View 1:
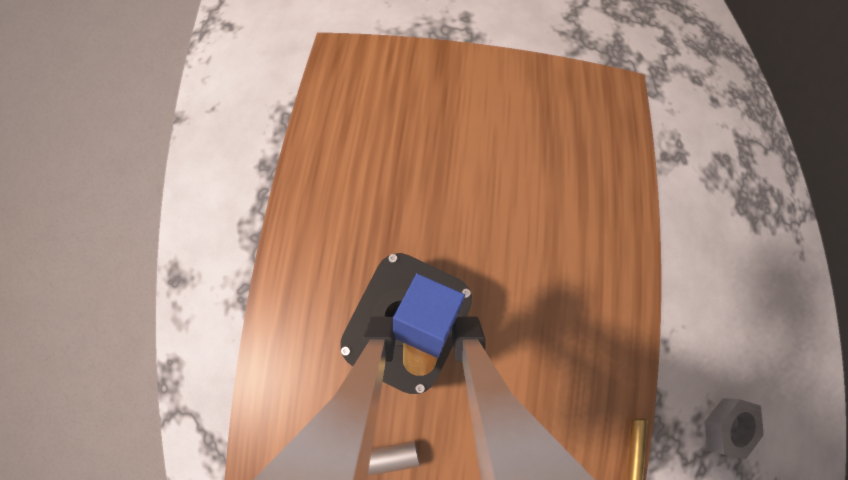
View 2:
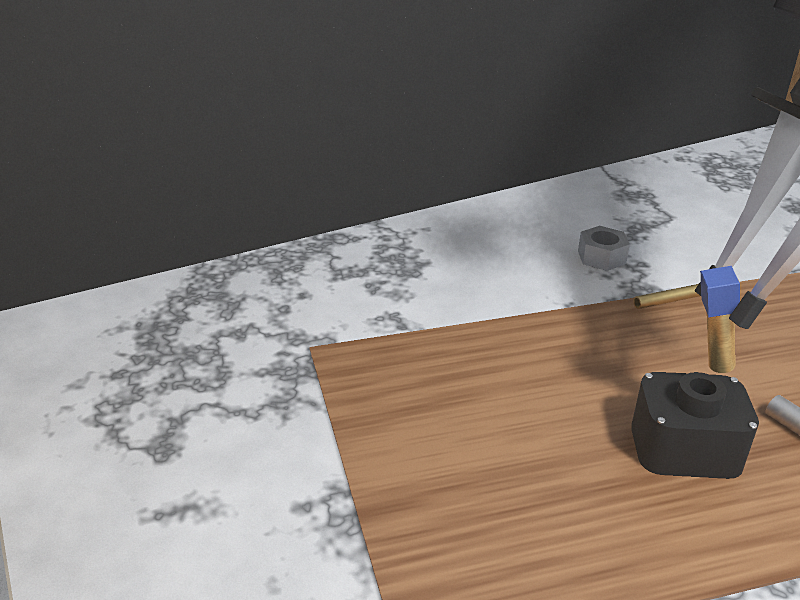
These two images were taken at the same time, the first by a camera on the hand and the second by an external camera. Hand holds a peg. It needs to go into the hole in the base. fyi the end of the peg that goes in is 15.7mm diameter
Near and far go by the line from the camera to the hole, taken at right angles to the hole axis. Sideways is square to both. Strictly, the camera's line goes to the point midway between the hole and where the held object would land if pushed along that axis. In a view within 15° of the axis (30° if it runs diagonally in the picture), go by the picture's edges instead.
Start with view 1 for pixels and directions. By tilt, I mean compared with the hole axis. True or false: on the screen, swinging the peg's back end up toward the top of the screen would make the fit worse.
True
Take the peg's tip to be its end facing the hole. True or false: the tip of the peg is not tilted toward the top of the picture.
True
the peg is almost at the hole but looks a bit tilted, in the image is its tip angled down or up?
its tip is angled down.
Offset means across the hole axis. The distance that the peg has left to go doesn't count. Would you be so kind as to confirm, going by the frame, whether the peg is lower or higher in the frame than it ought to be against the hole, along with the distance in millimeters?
Lower, 20.7 mm
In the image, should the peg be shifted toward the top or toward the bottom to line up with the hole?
Toward the top
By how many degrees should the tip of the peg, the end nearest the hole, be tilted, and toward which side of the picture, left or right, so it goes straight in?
3.3° to the right
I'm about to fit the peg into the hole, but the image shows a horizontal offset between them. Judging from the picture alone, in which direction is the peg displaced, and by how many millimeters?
Right, 9.1 mm.
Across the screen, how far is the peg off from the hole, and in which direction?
9.1 mm to the right
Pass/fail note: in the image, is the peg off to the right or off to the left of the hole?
Off to the right
